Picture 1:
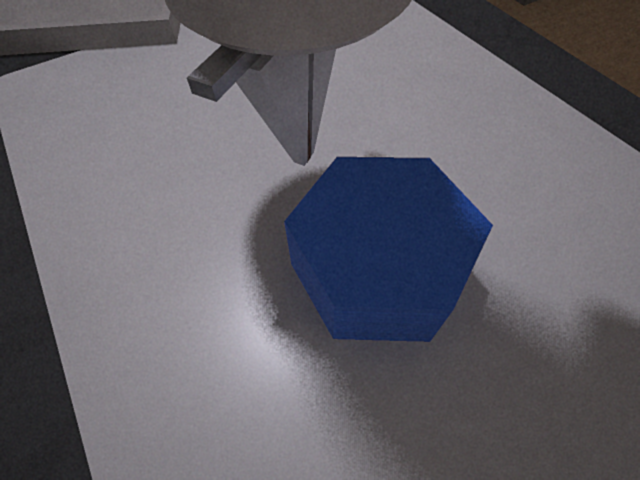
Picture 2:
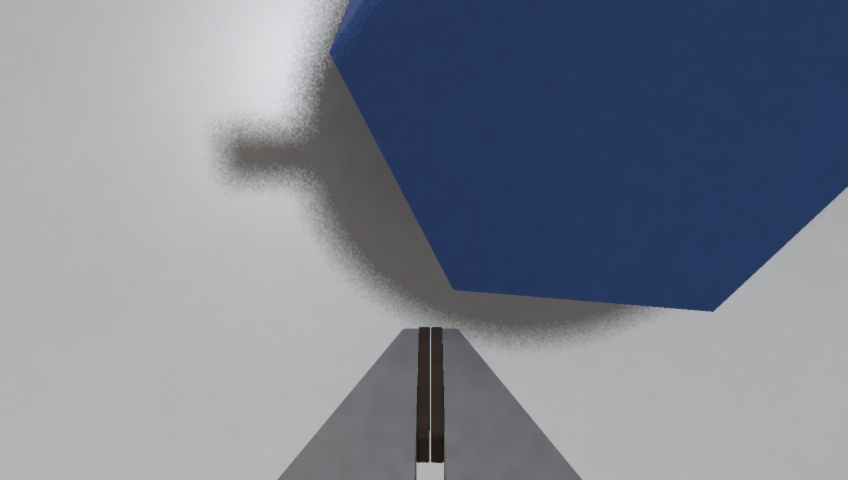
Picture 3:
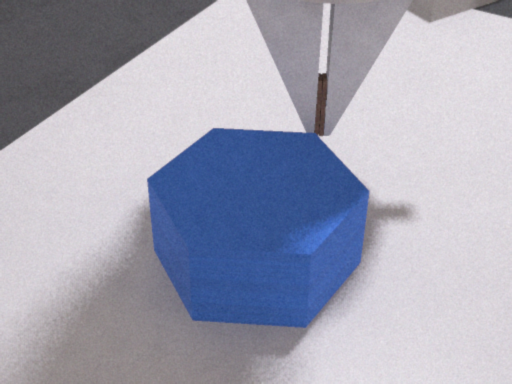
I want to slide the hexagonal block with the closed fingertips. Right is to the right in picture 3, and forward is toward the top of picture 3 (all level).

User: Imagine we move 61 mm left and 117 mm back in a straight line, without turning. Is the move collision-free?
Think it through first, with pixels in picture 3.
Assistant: Path of the gripper's tip: [318, 133] to [149, 342]
Height above the table: 23 mm to 23 mm
After 16 mm, a finger hits the hexagonal block at [279, 131].
Answer: No
